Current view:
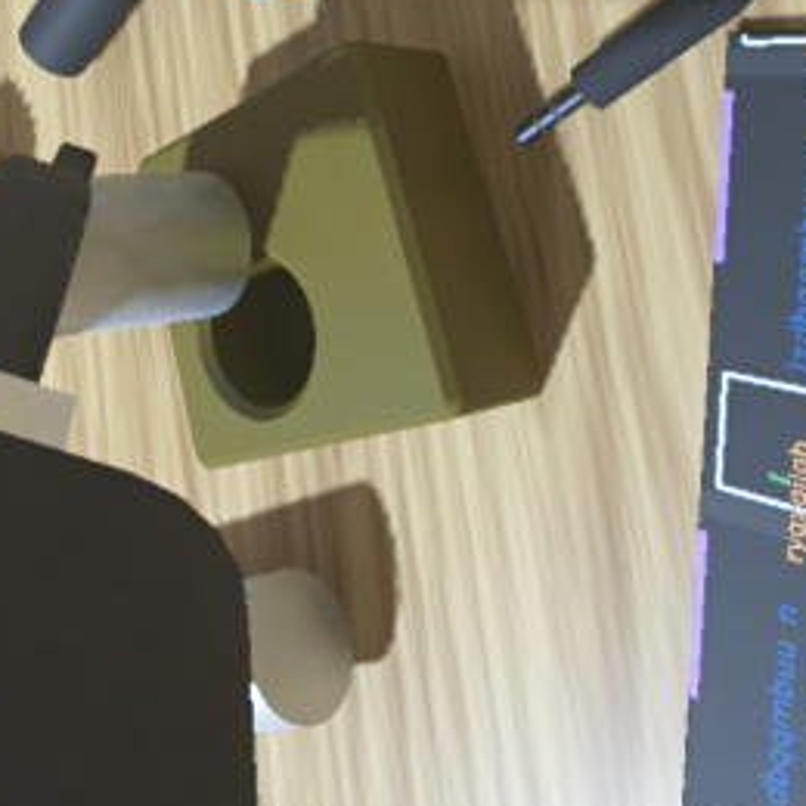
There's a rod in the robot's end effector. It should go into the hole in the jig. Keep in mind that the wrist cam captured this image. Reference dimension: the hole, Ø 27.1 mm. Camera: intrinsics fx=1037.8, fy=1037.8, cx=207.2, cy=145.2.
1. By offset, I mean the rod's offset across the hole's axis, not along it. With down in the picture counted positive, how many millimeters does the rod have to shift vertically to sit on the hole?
16.8 mm

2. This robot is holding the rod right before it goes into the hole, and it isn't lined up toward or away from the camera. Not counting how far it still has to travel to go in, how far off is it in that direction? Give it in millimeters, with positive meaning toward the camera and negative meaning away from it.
-8.5 mm

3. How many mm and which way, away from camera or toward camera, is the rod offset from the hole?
8.5 mm away from the camera.

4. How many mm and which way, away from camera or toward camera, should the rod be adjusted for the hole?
8.5 mm toward the camera.
